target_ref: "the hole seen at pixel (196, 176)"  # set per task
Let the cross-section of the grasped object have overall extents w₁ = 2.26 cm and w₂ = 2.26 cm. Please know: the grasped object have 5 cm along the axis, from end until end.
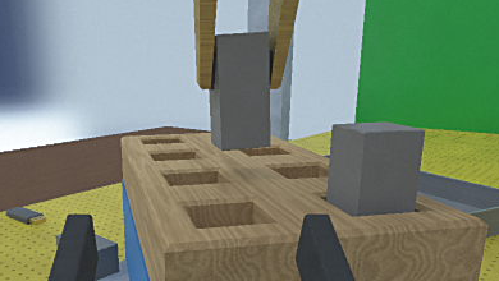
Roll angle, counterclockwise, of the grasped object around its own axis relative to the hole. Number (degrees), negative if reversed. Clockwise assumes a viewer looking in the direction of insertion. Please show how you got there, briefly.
Across its leading end, its midline runs from x=217, y=147 to x=262, y=143
Matched to the hole, that would run from x=217, y=147 to x=261, y=143
So it's rolled about 2° clockwise
Answer: -2

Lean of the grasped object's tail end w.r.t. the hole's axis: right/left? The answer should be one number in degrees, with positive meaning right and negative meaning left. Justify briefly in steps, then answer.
Leading end at x=239, y=145
30 mm back along its center line: x=237, y=80
If it were straight, that would be at x=241, y=80
The difference has a component of 3.6 px left
At about 2.21 px/mm, that's 3.6 / 2.21 = 1.6 mm
Its tail end leans asin(1.6 / 30) = 3° that way, so its leading end points right
Answer: -3

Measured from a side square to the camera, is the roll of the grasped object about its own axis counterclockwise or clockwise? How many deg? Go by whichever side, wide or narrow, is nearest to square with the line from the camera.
15 degrees counterclockwise

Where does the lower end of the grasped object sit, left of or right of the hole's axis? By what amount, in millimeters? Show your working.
Leading end at x=239, y=145, hole at x=196, y=176
Gap along the axis ≈ 13.4 mm
Pushed straight in, it lands at x=239, y=173
Its miss has a component of 42.9 px right
Scale that way ≈ 2.11 px/mm
Offset = 42.9 / 2.11 = 20.3 mm
Answer: 20.3 mm right

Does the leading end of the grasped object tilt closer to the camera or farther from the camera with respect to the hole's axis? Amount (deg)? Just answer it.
1 degree closer
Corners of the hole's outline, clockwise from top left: x=162, y=171, x=217, y=168, x=233, y=181, x=171, y=185
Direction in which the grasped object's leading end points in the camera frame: [0.07, 0.96, 0.26]
